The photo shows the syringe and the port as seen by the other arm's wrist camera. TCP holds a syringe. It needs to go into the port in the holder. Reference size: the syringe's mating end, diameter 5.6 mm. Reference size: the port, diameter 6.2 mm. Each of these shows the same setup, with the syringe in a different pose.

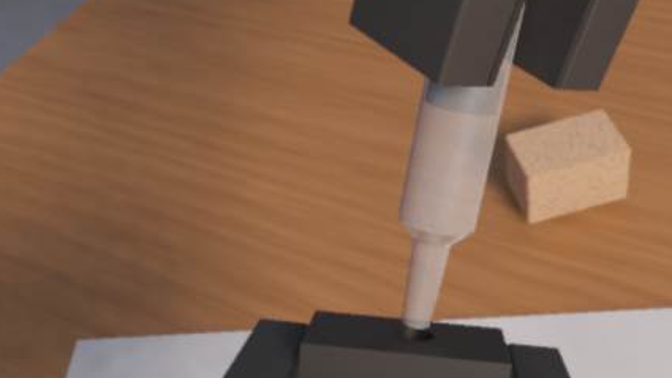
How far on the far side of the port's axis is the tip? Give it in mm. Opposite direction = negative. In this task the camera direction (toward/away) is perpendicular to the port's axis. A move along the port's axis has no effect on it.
-0.2
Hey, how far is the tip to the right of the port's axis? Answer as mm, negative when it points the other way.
-0.1
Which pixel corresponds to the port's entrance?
[414, 334]

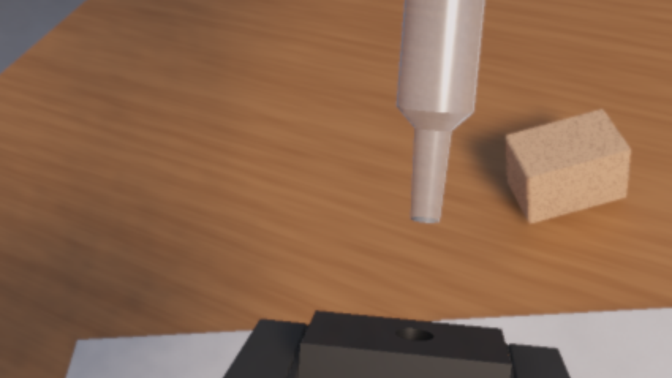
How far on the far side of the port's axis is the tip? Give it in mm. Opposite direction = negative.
0.0
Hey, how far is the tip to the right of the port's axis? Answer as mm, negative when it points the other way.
0.0
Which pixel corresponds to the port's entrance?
[414, 334]

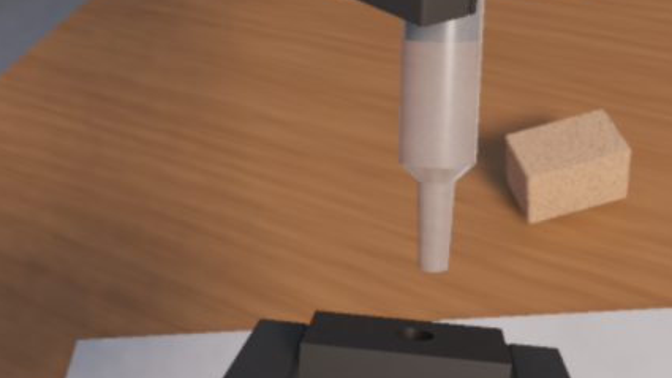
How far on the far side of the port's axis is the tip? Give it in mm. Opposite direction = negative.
+0.5
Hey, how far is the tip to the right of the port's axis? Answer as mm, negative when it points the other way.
+1.9
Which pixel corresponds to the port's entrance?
[414, 334]

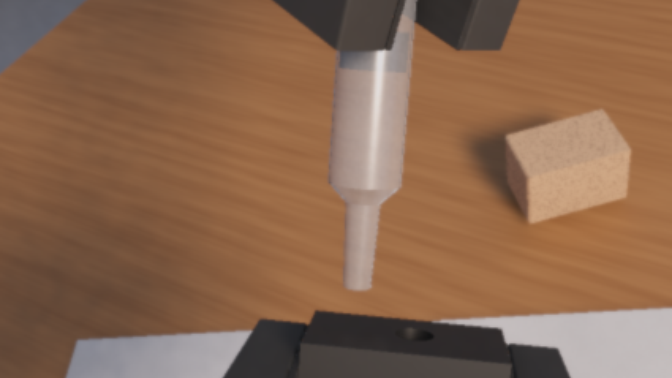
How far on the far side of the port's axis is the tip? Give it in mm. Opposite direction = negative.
+4.8
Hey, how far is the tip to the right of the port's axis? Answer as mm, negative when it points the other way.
-9.9
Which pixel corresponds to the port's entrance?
[414, 334]

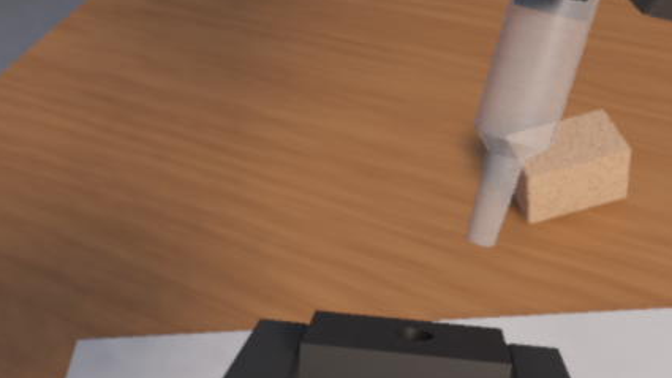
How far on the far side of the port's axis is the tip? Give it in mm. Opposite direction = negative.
-0.9
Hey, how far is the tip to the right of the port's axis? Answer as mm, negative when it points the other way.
+8.6
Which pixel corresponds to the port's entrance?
[414, 334]

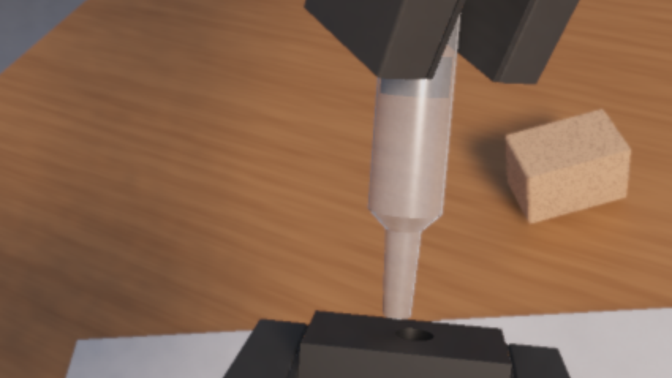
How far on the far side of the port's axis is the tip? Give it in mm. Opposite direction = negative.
+1.5
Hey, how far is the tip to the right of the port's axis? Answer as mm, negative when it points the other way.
-3.2
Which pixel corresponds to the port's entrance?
[414, 334]

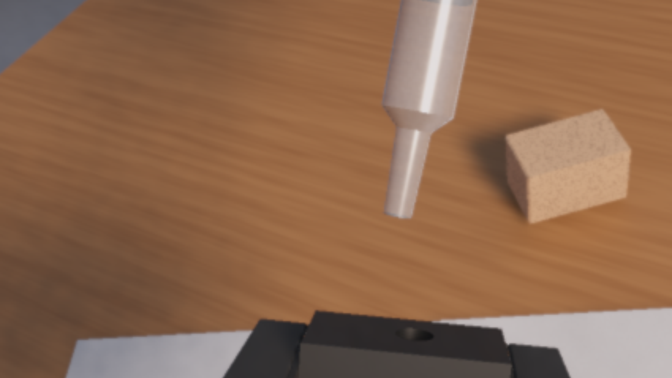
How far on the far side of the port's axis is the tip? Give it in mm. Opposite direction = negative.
+6.7
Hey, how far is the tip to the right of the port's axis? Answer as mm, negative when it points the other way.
-4.4
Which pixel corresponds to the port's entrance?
[414, 334]

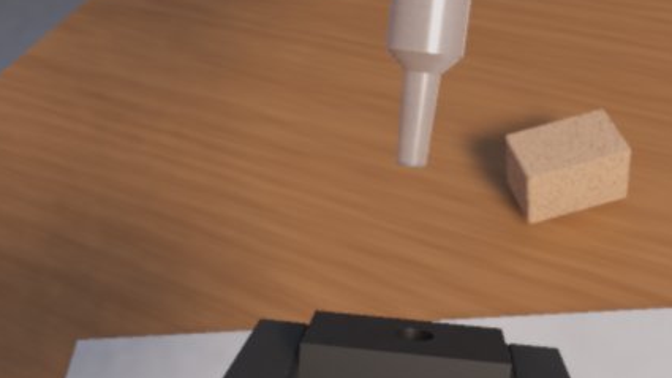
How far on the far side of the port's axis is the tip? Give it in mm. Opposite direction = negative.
+1.4
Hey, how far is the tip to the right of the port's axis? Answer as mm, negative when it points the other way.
-2.9
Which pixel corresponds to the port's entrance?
[414, 334]
